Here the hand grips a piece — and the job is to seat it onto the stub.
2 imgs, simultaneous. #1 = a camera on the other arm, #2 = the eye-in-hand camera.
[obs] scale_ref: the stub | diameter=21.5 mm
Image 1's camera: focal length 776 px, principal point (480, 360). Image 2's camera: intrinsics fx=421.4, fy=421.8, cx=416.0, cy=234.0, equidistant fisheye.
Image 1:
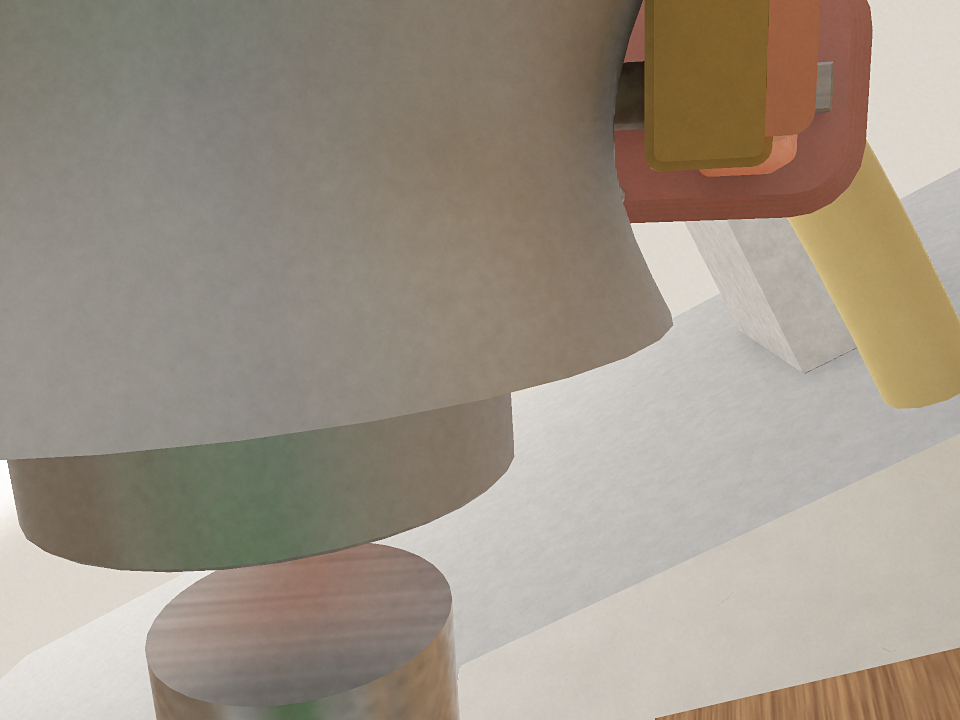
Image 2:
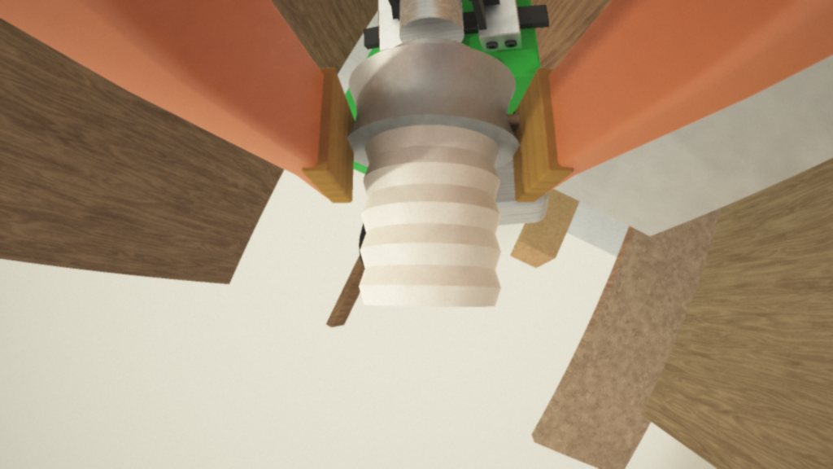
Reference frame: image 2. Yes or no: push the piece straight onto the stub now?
Yes. It's lined up and straight, so push it straight on.
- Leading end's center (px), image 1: (284, 466)
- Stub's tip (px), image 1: (304, 608)
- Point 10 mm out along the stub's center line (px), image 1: (290, 479)
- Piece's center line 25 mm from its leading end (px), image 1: (238, 85)
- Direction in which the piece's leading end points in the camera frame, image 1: [0.07, 0.98, 0.20]
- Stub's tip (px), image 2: (431, 36)
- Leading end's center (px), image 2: (432, 64)
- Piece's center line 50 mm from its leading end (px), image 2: (431, 216)
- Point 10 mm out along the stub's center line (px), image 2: (432, 61)
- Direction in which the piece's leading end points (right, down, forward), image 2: [0.02, -0.99, 0.16]
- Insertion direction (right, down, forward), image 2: [-0.01, -0.99, 0.13]
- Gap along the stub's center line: 11.2 mm
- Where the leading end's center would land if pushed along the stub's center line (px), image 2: (431, 37)
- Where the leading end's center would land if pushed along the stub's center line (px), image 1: (301, 612)
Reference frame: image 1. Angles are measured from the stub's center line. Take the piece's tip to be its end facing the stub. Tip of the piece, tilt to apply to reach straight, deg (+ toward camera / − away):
-2°
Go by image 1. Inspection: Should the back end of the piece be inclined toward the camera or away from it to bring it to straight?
The back end should be inclined 2° toward the camera.
